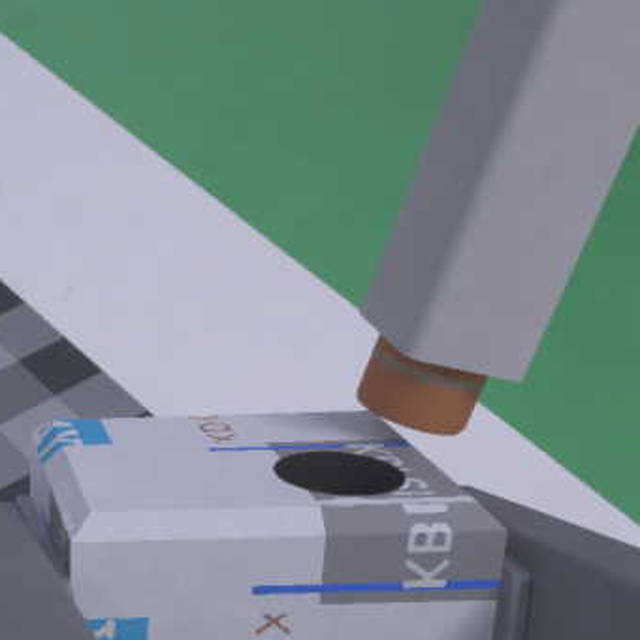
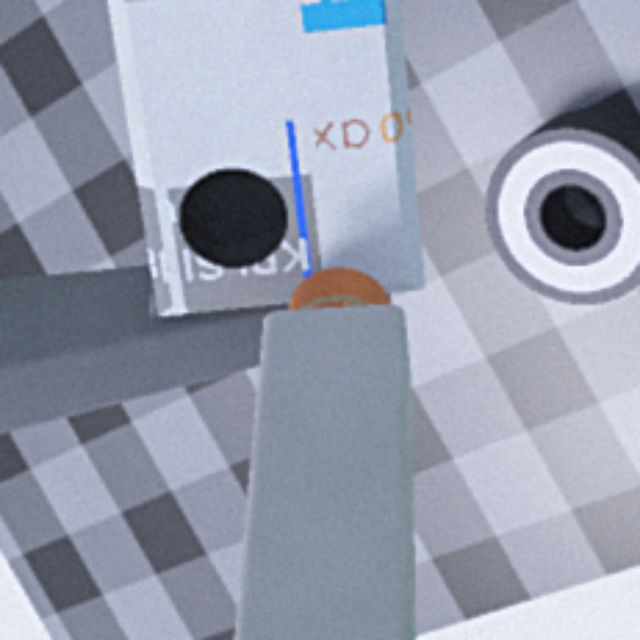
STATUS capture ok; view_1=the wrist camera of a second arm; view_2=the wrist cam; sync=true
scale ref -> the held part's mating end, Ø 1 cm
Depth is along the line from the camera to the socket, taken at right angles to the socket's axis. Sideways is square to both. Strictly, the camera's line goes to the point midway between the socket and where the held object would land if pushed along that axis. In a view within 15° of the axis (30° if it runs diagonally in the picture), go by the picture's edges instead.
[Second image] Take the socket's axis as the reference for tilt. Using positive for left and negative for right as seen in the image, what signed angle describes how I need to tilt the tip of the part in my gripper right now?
2°

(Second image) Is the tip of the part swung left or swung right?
It's swung right.

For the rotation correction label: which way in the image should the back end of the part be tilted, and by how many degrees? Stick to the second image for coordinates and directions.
Right, 2°

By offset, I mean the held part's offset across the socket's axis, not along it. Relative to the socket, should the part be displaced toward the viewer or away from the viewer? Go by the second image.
Toward the viewer

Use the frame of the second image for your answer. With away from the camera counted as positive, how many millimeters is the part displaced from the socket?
8 mm

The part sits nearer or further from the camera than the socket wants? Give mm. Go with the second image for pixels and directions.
Further, 8 mm.

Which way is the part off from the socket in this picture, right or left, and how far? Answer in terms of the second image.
Right, 11 mm

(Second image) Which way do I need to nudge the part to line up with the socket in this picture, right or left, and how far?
Left, 11 mm

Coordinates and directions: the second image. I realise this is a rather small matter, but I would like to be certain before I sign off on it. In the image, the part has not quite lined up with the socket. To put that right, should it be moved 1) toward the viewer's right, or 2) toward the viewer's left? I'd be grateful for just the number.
2

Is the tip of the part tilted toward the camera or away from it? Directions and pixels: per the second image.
toward
